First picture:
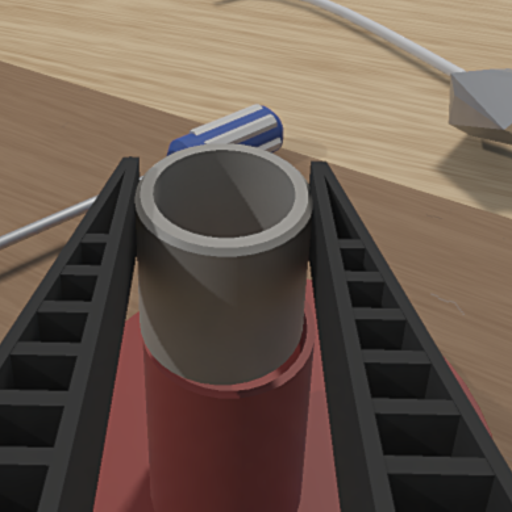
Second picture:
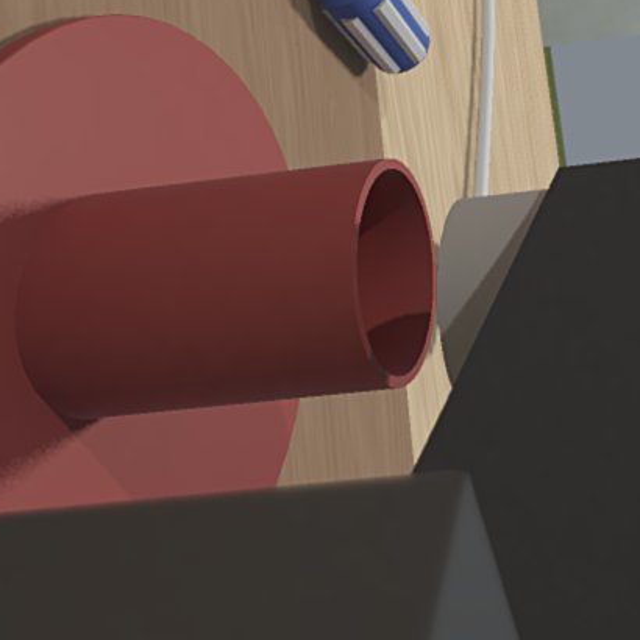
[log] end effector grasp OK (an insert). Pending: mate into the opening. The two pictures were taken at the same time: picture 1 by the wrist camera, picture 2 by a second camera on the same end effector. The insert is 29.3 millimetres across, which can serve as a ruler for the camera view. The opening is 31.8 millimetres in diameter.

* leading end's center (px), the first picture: (221, 314)
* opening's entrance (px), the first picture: (228, 321)
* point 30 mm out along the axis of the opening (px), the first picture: (230, 202)
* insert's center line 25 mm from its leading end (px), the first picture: (224, 202)
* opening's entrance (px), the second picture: (399, 269)
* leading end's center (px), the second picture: (469, 301)
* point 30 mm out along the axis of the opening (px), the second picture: (587, 248)
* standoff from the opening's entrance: 1.39 cm
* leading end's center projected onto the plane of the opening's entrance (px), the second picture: (375, 311)
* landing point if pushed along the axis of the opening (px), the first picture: (220, 369)
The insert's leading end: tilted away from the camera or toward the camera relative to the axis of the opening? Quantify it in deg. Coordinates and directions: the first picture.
toward, 1°
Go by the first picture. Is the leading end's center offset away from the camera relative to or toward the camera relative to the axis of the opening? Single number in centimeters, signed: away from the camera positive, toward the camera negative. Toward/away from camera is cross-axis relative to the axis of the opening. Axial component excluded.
-1.14
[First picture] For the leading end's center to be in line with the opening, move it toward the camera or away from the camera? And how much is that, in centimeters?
away, 1.14 cm
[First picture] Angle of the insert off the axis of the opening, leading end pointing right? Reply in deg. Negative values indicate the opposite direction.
0
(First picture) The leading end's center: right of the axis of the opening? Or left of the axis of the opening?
left
